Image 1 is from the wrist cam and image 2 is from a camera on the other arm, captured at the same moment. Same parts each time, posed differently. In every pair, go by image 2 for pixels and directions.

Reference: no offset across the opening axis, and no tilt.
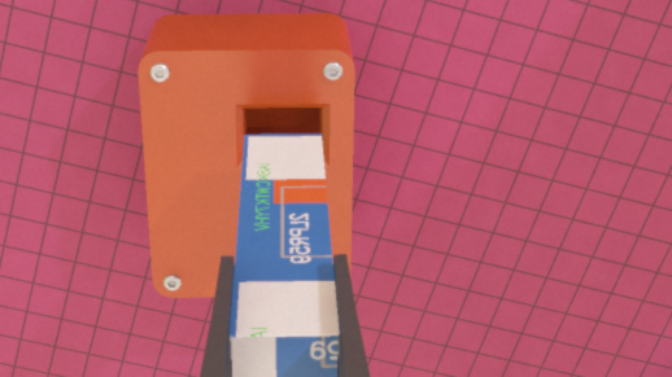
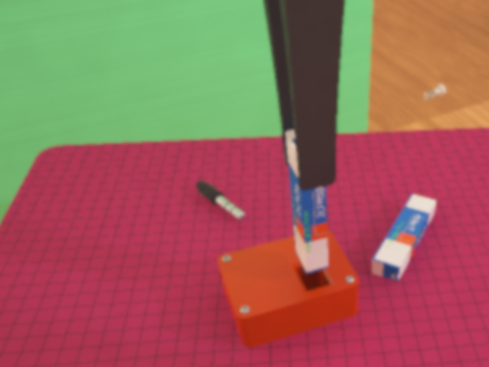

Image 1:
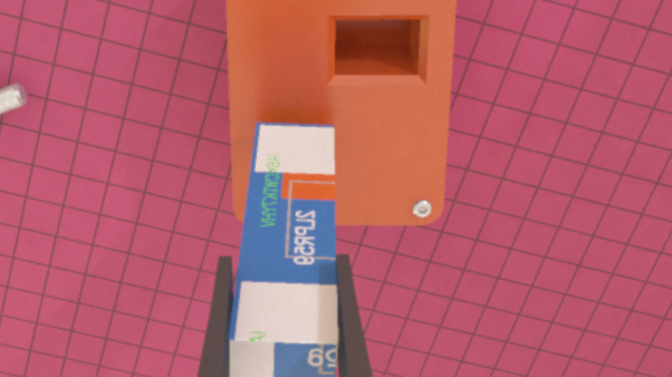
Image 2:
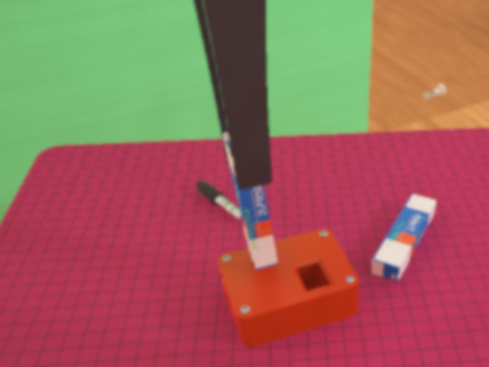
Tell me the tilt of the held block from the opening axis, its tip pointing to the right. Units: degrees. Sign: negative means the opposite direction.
2
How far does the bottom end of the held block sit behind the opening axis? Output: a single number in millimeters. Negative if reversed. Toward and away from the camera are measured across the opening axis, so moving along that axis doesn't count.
14.0
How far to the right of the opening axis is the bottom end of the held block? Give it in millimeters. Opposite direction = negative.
-27.7
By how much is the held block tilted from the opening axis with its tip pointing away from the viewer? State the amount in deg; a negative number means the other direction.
-1
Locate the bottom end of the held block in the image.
[263, 257]

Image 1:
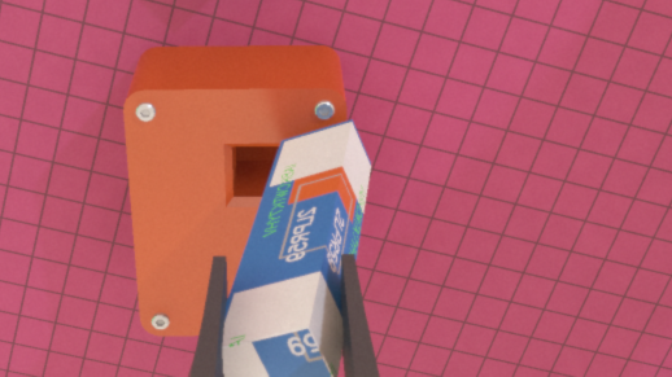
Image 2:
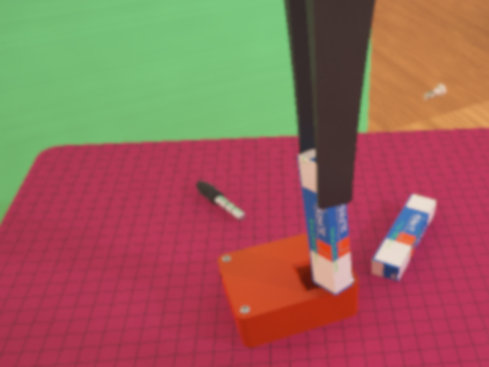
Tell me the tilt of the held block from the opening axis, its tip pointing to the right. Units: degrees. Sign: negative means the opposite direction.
4
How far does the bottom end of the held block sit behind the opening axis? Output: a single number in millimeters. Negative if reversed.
-9.9
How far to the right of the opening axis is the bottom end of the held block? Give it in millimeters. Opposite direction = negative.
11.4
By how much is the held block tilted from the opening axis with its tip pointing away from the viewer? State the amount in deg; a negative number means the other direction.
-9
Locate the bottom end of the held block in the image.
[332, 283]

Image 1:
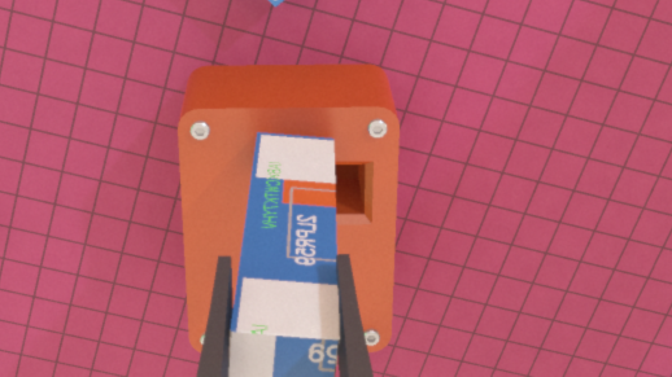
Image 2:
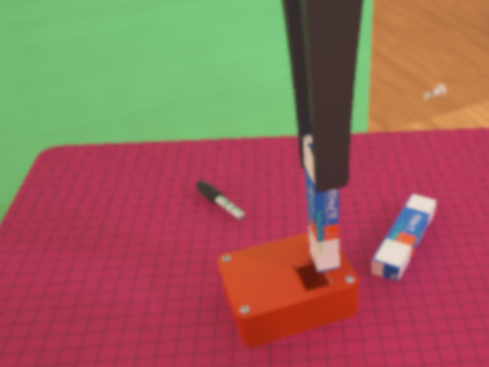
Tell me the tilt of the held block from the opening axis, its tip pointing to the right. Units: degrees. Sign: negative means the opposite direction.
0
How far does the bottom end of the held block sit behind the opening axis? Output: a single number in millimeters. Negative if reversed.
10.7
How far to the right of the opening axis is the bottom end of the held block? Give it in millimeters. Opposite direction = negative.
7.4
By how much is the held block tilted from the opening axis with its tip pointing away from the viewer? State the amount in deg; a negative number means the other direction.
-2
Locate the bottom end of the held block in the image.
[324, 260]

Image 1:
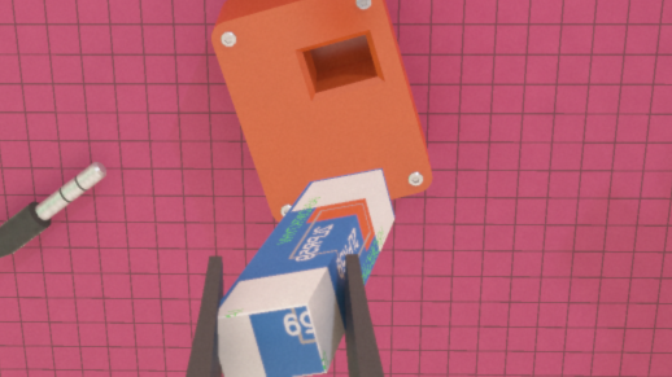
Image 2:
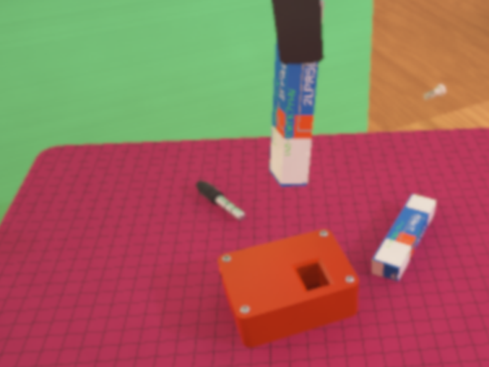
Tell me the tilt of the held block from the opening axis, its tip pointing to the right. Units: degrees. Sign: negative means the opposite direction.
-8
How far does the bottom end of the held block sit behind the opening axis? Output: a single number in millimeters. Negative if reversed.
-2.8
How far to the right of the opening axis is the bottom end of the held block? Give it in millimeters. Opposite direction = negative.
-9.2
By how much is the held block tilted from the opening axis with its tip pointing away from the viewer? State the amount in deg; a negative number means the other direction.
-12
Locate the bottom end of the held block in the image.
[288, 178]
